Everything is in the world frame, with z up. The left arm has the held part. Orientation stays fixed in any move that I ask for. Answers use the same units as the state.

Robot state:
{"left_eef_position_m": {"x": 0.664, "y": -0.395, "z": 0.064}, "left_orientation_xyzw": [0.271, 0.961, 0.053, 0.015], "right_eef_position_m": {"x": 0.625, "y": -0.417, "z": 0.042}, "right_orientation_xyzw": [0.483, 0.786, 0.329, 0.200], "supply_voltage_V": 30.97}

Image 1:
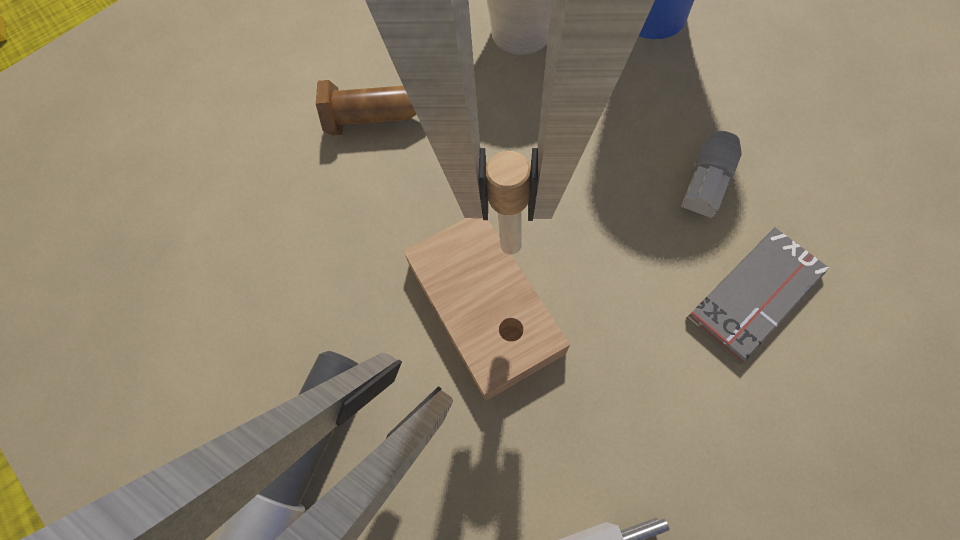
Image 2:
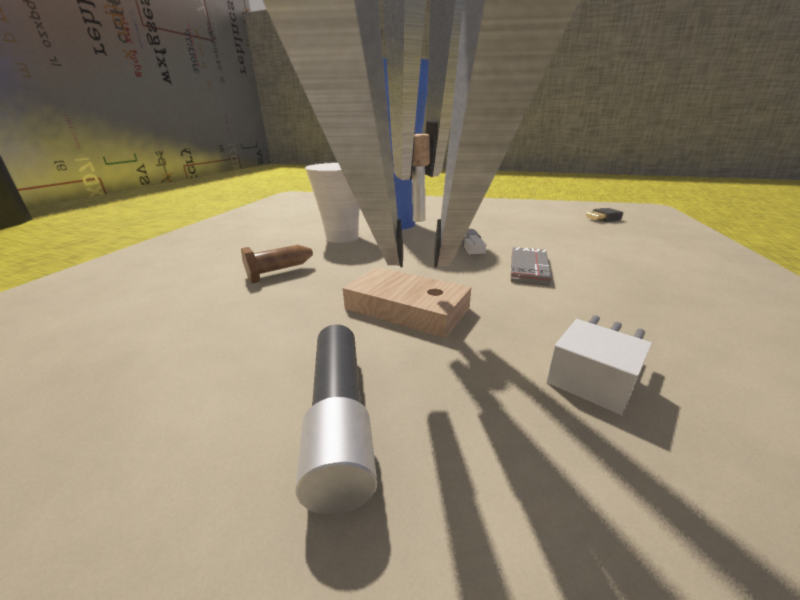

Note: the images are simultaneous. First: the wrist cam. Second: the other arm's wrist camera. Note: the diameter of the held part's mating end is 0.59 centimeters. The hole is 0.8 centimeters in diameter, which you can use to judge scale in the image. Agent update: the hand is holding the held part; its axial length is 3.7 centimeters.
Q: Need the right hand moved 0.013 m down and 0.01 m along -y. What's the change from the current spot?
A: {"x": 0.000, "y": -0.010, "z": -0.013}

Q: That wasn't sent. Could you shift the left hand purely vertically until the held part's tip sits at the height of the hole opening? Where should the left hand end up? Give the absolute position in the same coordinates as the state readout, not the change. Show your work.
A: Now at {"x": 0.664, "y": -0.395, "z": 0.064}
Move by {"x": 0.000, "y": 0.000, "z": -0.032}
x: 0.664 + 0.000 = 0.664
y: -0.395 + 0.000 = -0.395
z: 0.064 - 0.032 = 0.032
Answer: {"x": 0.664, "y": -0.395, "z": 0.032}
